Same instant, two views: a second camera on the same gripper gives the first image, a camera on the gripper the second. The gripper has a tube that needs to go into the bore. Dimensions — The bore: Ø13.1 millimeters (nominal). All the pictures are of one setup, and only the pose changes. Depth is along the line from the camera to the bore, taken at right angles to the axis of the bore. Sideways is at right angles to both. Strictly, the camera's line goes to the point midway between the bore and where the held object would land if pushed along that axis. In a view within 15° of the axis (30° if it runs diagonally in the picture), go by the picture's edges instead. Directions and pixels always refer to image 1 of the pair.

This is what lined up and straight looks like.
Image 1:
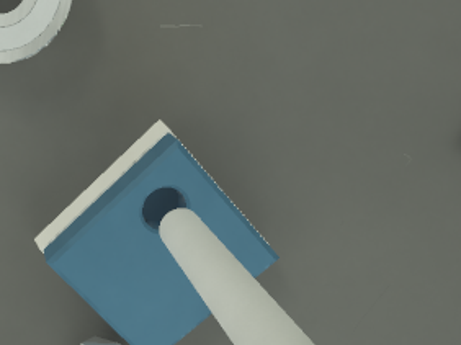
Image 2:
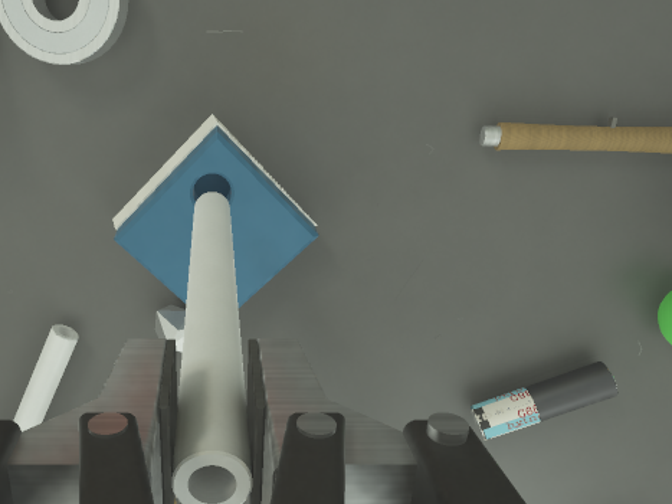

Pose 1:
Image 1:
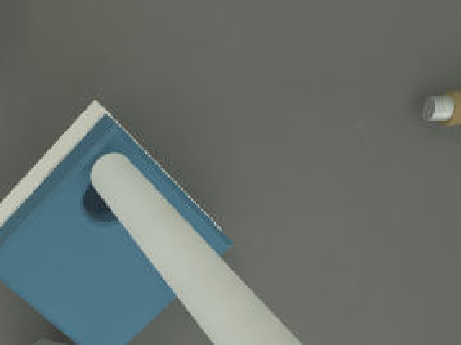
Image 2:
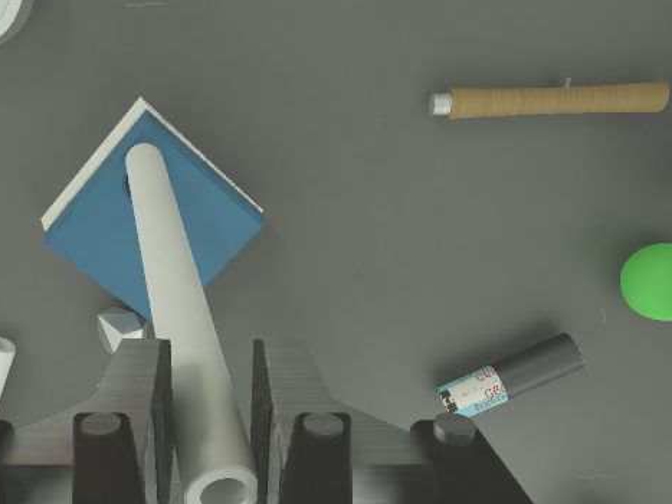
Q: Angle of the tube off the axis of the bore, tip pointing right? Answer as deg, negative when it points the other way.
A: -4
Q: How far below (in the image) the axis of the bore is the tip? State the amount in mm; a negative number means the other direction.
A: -8
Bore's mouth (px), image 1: (107, 200)
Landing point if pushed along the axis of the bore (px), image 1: (108, 171)

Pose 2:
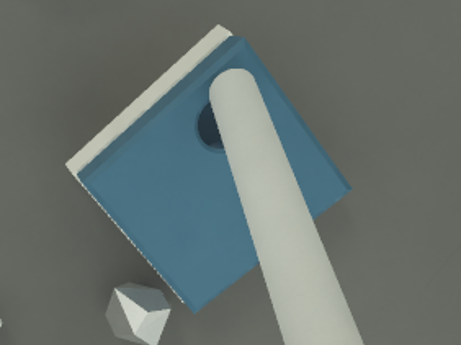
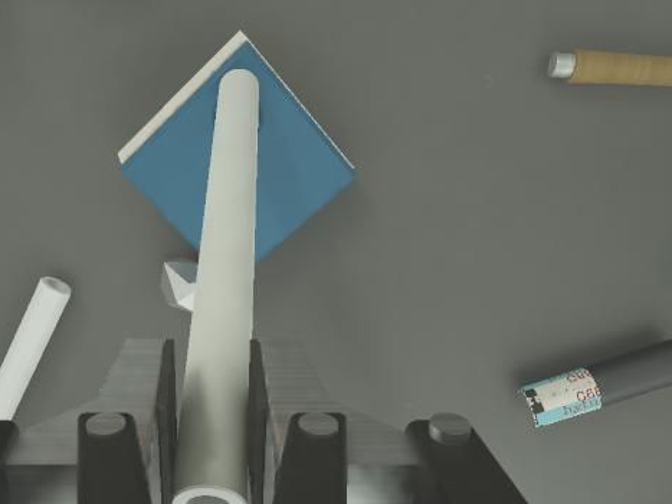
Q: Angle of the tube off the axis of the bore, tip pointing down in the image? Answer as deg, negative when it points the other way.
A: -21
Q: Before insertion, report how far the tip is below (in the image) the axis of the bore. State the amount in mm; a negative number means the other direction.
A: -8
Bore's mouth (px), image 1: (224, 123)
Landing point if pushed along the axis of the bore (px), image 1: (229, 89)

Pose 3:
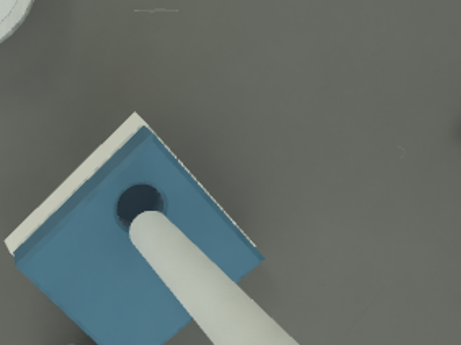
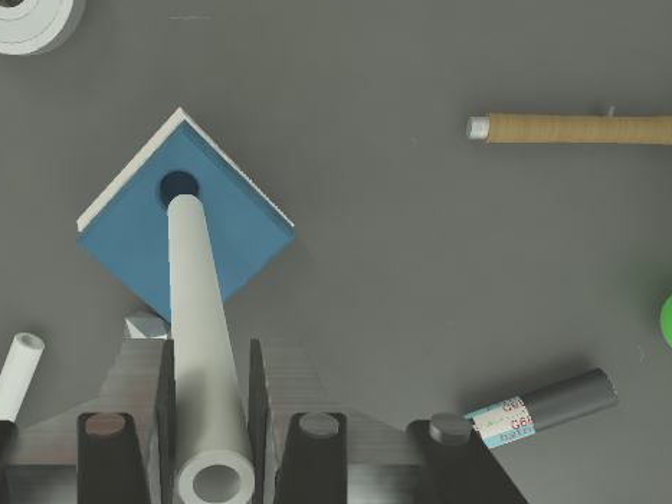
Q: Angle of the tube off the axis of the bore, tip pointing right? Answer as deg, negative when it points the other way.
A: -4
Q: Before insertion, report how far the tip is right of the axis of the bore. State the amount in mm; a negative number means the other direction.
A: 2
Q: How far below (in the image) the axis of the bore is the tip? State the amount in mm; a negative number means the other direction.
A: 5
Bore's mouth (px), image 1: (140, 208)
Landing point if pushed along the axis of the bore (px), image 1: (146, 226)

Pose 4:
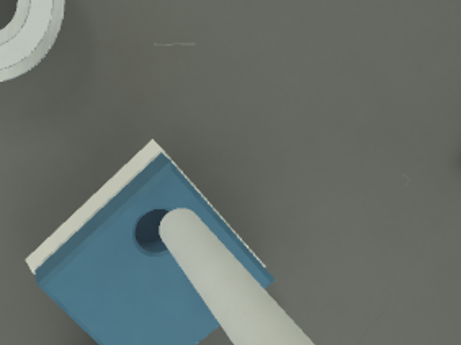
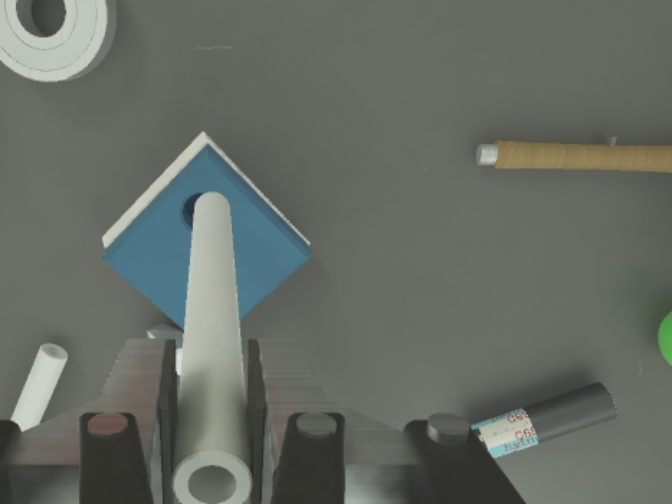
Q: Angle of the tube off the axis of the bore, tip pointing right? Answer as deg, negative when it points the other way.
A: 0
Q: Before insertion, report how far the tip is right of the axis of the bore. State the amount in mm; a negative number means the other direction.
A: 3
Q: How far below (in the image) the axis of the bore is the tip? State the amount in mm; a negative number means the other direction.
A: -4
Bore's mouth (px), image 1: (158, 232)
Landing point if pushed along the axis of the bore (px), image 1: (170, 217)

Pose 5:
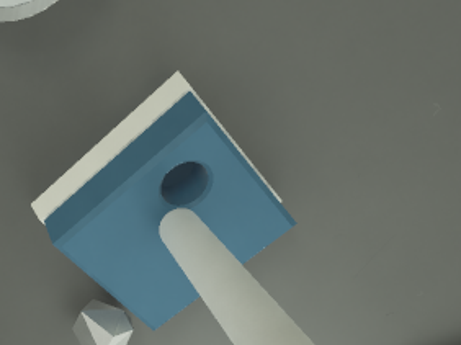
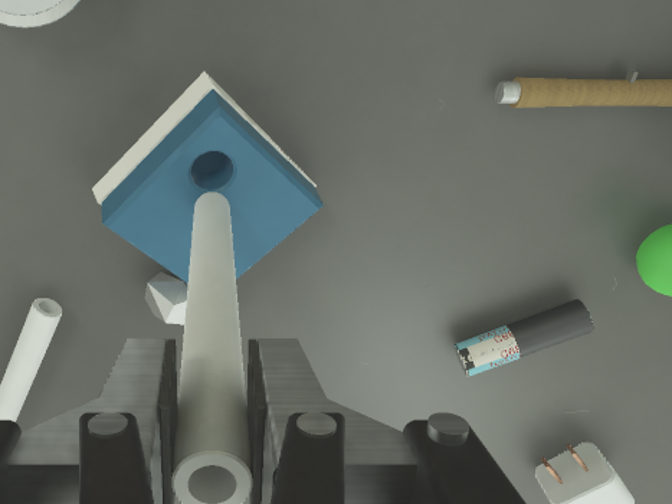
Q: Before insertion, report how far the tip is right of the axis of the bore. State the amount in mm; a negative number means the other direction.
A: -7
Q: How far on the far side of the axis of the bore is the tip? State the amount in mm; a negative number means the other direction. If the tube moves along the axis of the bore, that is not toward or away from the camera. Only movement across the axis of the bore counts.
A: 9
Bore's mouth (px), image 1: (185, 186)
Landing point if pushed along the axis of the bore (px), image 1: (176, 223)
